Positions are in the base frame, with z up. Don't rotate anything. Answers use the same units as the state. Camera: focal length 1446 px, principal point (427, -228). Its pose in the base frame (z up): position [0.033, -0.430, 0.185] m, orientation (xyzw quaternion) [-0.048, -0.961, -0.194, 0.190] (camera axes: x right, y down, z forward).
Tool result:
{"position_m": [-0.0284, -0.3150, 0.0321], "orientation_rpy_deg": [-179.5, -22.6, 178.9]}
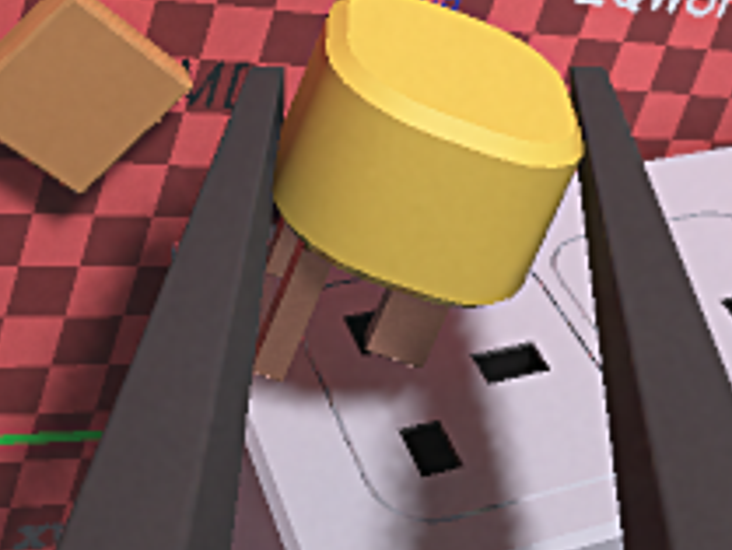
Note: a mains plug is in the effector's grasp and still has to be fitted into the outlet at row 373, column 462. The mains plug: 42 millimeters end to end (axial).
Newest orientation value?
[-179.5, -22.6, 178.9]
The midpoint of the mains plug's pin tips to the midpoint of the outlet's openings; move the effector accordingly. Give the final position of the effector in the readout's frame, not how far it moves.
[-0.0455, -0.3025, 0.0333]
